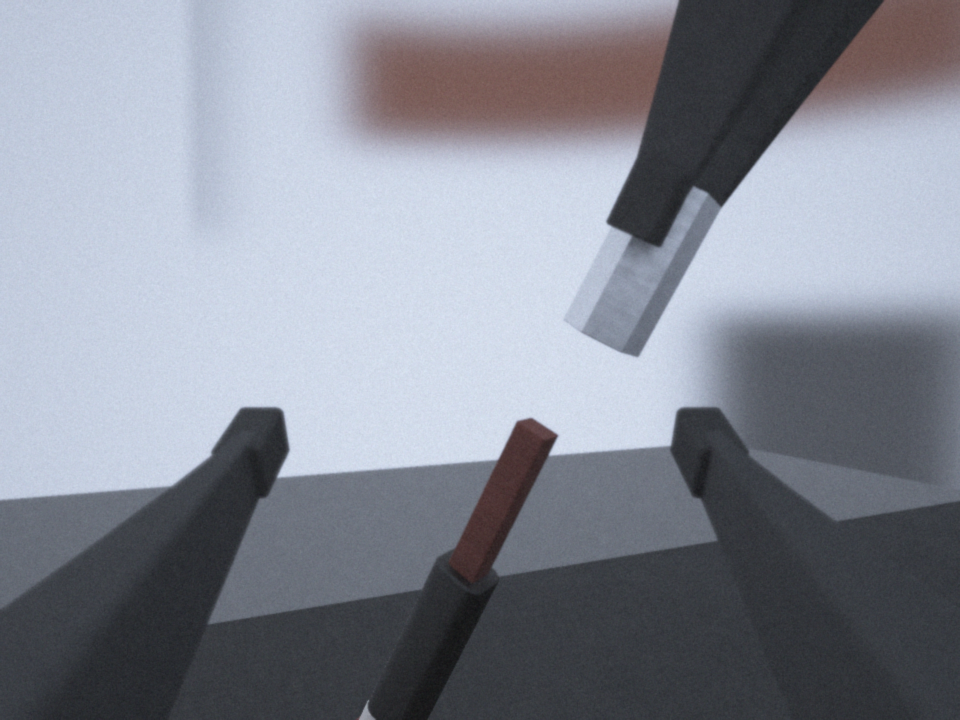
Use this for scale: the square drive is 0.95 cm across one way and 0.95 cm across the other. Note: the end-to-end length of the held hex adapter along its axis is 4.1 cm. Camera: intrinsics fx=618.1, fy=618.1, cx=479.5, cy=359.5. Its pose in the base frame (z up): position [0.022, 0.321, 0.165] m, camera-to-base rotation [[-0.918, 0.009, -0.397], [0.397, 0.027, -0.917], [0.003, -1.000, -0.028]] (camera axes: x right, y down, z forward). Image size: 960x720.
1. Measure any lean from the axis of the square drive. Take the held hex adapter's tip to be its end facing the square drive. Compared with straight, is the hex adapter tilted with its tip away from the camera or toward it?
It's tilted with its tip toward the camera.
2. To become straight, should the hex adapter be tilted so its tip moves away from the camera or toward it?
It should be tilted so its tip moves away from the camera.
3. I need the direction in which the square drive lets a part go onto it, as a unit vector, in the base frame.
[0.27, -0.38, -0.89]
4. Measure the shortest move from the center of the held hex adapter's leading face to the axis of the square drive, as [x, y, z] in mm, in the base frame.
[1.9, -3.5, 2.1]
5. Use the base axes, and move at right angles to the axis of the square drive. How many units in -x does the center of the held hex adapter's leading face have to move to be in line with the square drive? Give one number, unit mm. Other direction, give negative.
-2
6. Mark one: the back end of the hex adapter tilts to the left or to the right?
right
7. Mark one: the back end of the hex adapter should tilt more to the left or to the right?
left
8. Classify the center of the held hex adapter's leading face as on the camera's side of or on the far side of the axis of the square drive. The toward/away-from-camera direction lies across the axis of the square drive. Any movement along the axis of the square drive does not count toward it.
camera's side
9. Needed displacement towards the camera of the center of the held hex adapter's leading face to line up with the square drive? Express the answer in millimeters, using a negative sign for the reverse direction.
-2
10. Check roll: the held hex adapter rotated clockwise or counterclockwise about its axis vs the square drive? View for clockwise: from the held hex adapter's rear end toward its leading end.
counterclockwise
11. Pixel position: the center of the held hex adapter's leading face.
(600, 338)
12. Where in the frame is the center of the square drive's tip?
(537, 428)
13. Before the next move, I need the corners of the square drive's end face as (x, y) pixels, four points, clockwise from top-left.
(515, 421), (531, 417), (559, 435), (544, 440)
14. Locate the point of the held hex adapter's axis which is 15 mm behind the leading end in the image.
(629, 285)
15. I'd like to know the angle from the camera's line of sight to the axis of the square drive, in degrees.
71
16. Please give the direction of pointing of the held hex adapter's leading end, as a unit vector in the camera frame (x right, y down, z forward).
[-0.44, 0.88, 0.20]
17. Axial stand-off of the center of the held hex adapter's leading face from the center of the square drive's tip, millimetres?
29 mm
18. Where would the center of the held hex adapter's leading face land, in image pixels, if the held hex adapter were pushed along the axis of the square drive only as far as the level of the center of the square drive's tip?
(550, 437)
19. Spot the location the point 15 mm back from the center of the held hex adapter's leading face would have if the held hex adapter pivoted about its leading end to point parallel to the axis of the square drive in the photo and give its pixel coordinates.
(627, 284)
